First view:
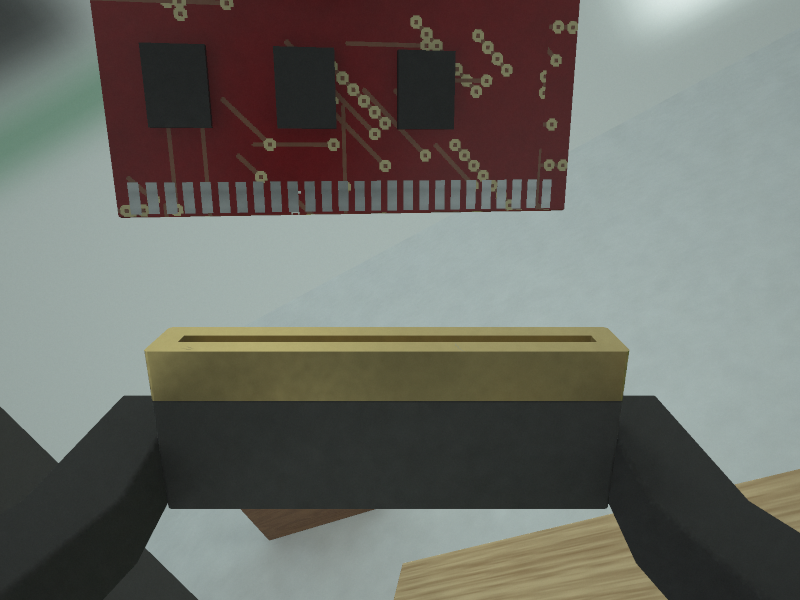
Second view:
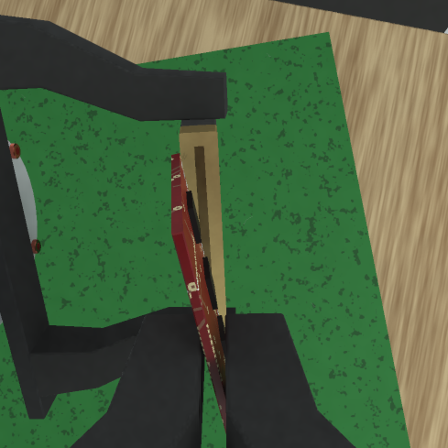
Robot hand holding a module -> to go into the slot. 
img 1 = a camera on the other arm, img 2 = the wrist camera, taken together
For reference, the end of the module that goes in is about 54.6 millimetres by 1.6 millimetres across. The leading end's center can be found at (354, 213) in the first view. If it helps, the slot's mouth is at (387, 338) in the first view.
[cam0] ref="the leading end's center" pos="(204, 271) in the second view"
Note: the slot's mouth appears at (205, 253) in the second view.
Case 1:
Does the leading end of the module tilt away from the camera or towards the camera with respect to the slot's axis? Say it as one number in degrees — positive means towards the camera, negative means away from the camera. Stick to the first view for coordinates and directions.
3
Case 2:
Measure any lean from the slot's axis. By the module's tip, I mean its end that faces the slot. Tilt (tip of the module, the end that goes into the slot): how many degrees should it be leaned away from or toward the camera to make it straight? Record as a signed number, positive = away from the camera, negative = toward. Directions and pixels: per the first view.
3°
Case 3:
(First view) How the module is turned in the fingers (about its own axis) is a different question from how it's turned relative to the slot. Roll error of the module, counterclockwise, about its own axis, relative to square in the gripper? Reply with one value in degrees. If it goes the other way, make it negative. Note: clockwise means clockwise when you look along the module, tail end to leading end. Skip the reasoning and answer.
11
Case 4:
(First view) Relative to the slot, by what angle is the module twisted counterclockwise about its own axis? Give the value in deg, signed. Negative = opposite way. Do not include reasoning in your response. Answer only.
9
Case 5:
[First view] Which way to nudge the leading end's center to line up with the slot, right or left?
right
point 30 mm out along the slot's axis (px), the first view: (385, 100)
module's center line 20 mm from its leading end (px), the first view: (350, 38)
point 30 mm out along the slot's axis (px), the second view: (207, 321)
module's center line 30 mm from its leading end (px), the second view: (215, 357)
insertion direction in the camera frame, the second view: [-0.03, -0.42, 0.91]
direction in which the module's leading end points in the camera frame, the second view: [-0.08, -0.42, 0.90]
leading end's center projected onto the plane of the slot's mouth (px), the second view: (204, 238)
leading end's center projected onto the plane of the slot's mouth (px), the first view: (357, 338)
